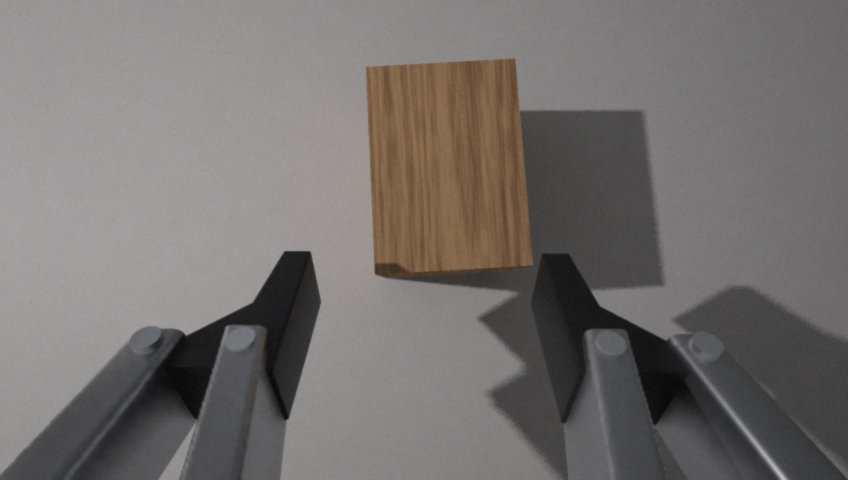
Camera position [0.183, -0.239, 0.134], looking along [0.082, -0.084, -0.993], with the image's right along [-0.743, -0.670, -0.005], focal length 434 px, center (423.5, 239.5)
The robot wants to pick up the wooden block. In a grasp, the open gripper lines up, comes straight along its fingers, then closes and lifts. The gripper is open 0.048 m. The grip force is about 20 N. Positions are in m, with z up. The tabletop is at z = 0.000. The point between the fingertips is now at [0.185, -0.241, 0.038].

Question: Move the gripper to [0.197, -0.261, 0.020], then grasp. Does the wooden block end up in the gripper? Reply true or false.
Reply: true

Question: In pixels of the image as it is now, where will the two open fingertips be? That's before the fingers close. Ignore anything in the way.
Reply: [352, 195] and [532, 196]

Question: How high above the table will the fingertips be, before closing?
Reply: 0.020 m
